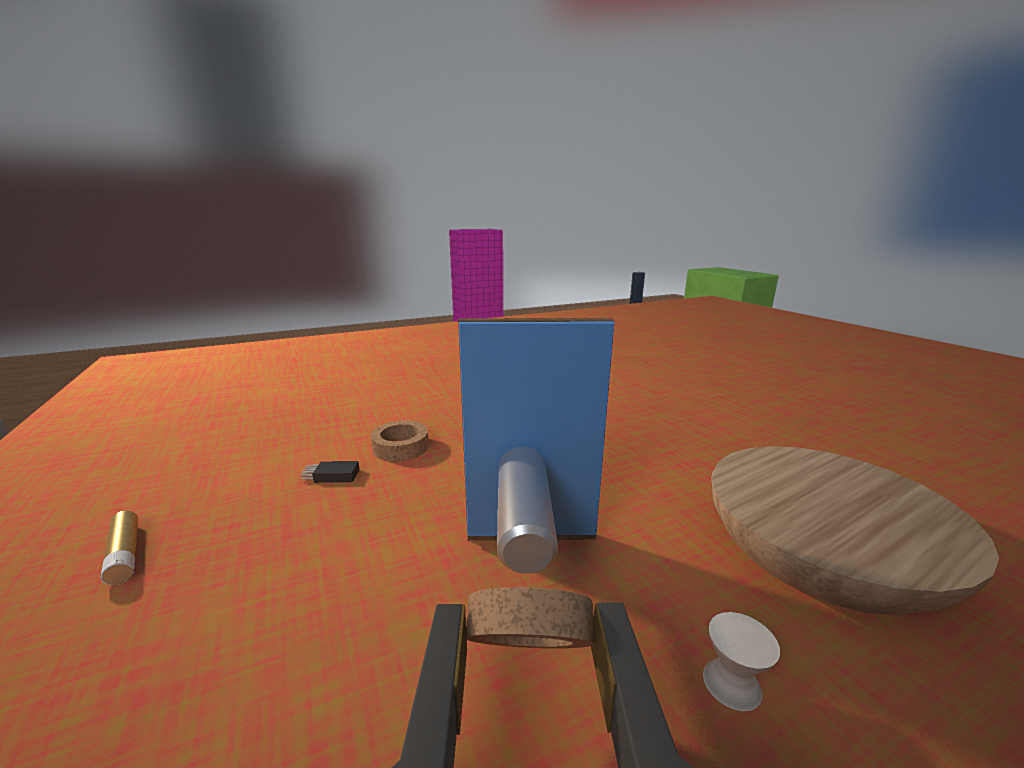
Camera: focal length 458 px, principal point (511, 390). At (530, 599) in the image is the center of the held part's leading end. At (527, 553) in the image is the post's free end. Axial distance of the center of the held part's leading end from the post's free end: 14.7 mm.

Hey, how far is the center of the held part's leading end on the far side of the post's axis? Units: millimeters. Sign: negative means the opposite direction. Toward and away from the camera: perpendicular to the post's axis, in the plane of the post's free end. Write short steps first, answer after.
Leading end at (530, 599), post at (527, 553)
Gap along the axis ≈ 14.7 mm
Pushed straight on, it lands at (527, 563)
Its miss has a component of 10.0 px farther from the camera
Scale that way ≈ 2.44 px/mm
Offset = 10.0 / 2.44 = 4.1 mm
Answer: 4.1
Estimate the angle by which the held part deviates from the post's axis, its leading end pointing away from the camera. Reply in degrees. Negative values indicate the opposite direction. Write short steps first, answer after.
If it were straight, the held part would be seen about 46° from end-on
It's seen about 81° from end-on
Its back end leans 81 - 46 = 35° farther from the camera, so its leading end points closer to the camera
Answer: -35
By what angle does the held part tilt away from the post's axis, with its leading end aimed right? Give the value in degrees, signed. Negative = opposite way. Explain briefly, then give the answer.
Leading end at (530, 599)
10 mm back along its center line: (529, 637)
If it were straight, that would be at (532, 628)
The difference has a component of 3.2 px left
At about 3.57 px/mm, that's 3.2 / 3.57 = 0.9 mm
Its back end leans asin(0.9 / 10) = 5° that way, so its leading end points right
Answer: 5
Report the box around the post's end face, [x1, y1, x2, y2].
[503, 533, 552, 573]
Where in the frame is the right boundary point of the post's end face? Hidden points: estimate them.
(552, 552)
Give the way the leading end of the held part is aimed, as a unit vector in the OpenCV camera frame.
[0.04, -0.83, 0.56]
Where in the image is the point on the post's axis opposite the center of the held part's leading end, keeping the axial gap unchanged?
(530, 588)
